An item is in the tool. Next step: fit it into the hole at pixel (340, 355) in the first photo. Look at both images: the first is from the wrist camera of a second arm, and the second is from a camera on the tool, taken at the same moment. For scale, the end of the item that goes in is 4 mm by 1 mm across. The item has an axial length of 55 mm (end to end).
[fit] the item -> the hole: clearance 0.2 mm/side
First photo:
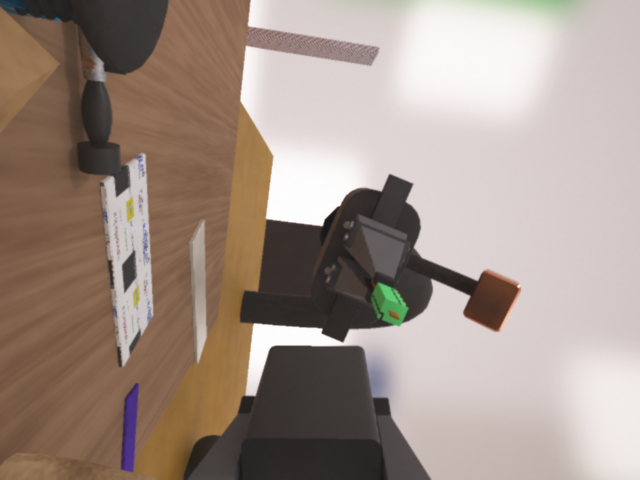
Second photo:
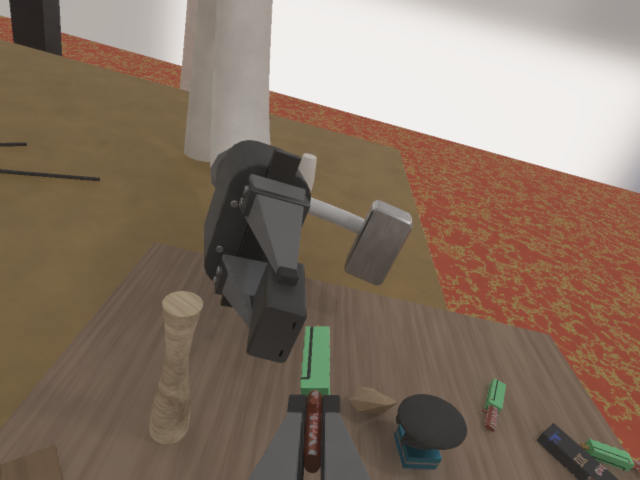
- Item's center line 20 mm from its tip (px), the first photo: [387, 302]
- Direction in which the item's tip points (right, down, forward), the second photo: [0.02, -0.42, 0.91]
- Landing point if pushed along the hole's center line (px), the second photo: [314, 287]
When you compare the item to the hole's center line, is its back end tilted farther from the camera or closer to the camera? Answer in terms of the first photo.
Farther
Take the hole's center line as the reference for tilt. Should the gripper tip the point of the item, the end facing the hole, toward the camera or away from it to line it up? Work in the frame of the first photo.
Away from it
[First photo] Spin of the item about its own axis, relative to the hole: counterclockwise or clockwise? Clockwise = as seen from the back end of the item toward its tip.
Counterclockwise
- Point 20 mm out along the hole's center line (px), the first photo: [339, 328]
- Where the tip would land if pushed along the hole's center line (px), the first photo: [408, 352]
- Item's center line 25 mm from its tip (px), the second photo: [315, 377]
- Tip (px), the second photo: [318, 328]
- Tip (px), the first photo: [395, 317]
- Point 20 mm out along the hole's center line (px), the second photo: [293, 357]
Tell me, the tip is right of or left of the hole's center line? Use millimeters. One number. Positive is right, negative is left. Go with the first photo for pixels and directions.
22
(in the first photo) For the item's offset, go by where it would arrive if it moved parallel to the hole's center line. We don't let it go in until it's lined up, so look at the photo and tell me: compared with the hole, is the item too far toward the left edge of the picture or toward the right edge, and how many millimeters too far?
Toward the right edge, 22 mm
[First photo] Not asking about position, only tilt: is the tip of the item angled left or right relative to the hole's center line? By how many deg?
1 degree right
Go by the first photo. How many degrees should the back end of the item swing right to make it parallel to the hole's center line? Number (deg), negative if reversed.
1
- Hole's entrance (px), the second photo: [293, 325]
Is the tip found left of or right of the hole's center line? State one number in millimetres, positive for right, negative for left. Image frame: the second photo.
10
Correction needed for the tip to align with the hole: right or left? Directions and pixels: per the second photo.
Left
